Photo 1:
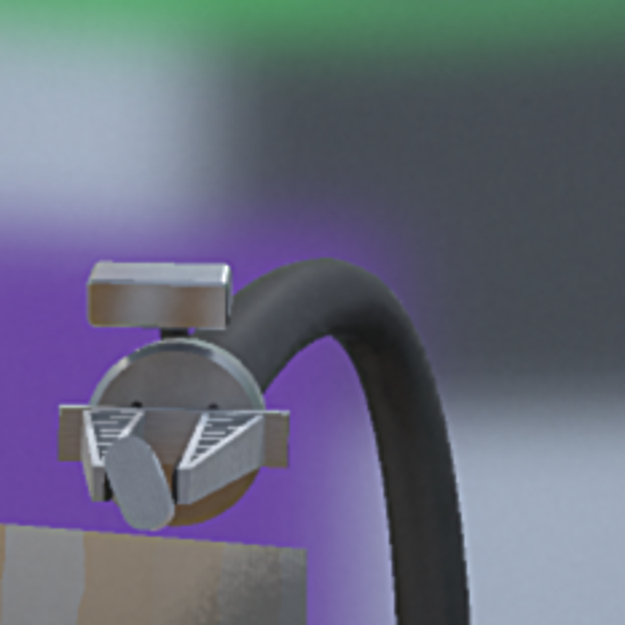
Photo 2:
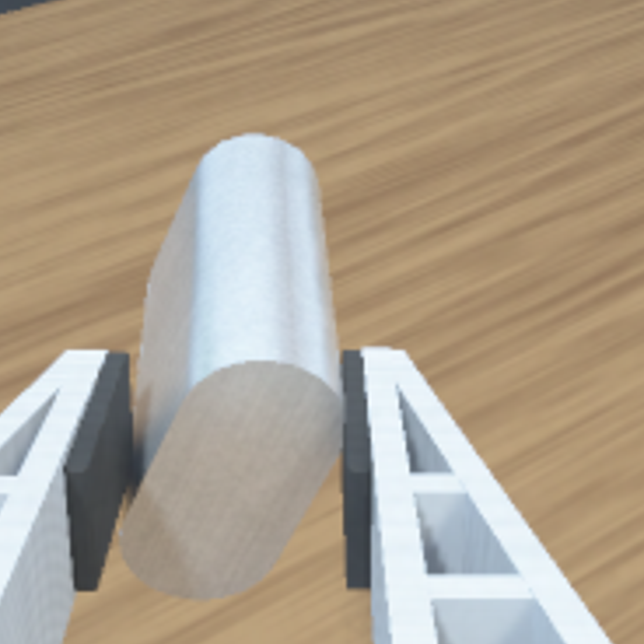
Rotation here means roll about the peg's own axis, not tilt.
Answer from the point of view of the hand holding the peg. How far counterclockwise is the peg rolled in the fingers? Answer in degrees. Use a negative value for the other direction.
-25

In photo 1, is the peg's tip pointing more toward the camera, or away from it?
Toward

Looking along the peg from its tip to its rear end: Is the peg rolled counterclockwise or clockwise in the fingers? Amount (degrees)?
25° counterclockwise

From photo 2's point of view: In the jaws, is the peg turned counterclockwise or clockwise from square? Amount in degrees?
25° clockwise

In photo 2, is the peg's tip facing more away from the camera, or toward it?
Away
